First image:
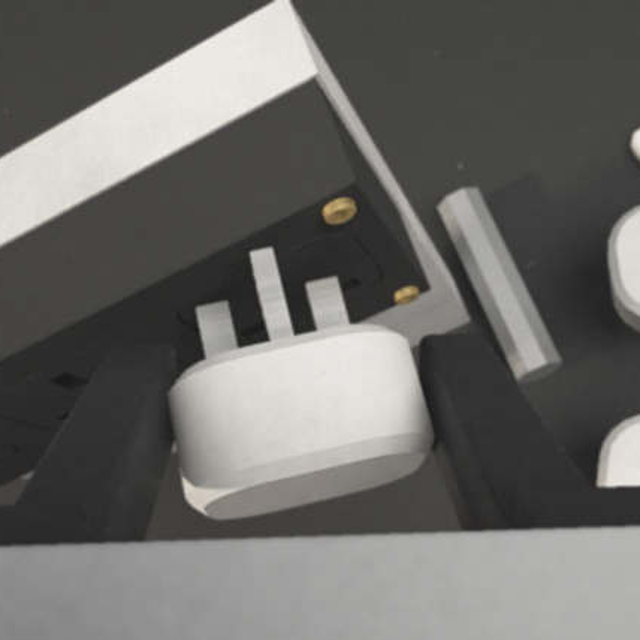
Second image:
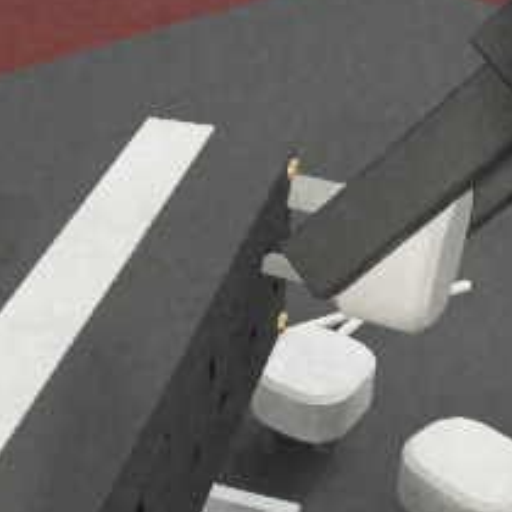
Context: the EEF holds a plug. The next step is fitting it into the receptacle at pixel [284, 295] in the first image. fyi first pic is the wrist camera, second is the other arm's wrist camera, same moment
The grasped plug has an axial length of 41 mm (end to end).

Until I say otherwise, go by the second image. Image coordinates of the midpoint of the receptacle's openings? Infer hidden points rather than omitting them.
[265, 284]
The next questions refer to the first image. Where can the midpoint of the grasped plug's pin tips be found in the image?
[263, 274]
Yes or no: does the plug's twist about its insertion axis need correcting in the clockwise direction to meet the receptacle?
No
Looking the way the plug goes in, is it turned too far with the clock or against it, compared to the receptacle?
With it
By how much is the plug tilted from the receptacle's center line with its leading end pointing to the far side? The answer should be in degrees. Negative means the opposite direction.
-2
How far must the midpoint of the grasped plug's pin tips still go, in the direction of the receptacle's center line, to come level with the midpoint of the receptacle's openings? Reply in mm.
3.4 mm
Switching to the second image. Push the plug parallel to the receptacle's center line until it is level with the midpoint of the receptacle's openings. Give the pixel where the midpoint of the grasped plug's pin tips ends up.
[272, 216]
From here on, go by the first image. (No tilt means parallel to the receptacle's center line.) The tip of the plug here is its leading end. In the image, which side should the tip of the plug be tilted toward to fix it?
Left
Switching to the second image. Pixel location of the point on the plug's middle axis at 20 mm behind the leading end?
[363, 236]
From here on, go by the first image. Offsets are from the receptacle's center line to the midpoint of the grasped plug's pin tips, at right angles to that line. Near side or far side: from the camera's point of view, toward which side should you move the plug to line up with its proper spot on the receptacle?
Far side
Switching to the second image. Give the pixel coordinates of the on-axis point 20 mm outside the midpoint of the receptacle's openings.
[342, 298]
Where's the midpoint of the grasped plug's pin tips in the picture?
[285, 218]
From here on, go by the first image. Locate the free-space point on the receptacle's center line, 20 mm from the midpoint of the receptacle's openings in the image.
[313, 381]
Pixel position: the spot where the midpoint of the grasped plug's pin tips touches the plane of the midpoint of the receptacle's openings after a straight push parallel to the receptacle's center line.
[258, 259]
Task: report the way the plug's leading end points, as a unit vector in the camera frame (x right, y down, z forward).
[-0.23, -0.92, 0.31]
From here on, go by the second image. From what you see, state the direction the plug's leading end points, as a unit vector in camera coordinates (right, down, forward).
[-0.86, -0.23, 0.46]
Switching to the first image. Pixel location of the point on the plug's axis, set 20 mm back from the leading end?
[287, 373]
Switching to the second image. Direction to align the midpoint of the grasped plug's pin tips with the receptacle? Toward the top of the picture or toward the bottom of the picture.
down
